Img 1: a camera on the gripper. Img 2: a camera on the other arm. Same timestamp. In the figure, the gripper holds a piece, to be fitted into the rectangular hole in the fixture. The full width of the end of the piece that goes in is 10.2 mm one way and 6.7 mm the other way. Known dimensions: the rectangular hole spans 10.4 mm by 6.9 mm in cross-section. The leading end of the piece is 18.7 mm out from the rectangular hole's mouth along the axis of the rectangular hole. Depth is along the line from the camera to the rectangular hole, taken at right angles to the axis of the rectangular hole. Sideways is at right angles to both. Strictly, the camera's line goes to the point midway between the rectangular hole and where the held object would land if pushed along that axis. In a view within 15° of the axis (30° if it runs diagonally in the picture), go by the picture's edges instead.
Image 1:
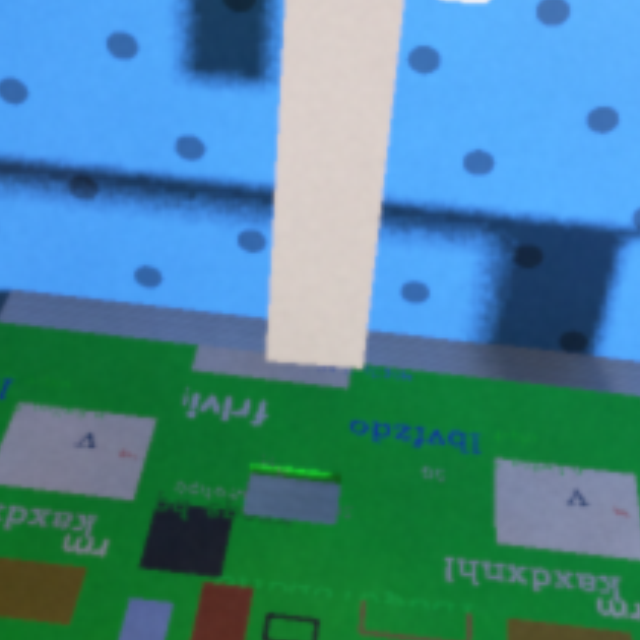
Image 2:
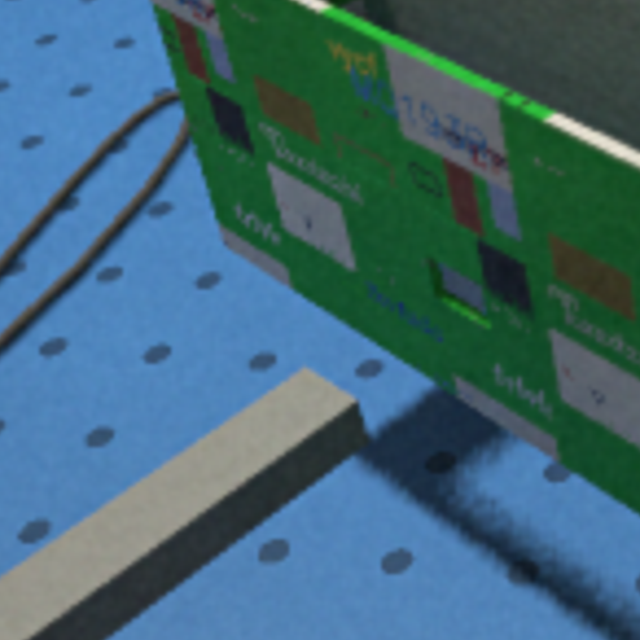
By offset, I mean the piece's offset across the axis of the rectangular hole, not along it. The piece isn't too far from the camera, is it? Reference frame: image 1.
Yes, it is.
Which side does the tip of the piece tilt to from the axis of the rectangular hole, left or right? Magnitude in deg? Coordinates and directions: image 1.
0.0 deg
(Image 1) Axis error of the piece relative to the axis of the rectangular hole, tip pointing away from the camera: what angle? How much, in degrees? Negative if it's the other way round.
0.0
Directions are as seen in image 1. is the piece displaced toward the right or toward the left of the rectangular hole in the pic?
toward the right
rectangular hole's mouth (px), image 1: (292, 493)
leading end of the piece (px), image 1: (316, 341)
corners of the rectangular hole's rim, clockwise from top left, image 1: (251, 463), (341, 474), (335, 524), (241, 513)
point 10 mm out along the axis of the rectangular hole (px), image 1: (297, 431)
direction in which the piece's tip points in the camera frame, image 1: [-0.08, 0.84, 0.54]
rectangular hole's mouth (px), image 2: (457, 291)
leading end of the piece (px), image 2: (337, 404)
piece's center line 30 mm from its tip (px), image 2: (107, 570)
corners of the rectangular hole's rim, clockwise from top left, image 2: (426, 254), (481, 286), (489, 329), (435, 296)
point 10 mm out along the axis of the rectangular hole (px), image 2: (394, 336)
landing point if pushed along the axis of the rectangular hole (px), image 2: (458, 317)
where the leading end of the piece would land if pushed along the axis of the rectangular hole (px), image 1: (306, 461)
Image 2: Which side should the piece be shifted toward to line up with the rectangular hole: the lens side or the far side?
the lens side
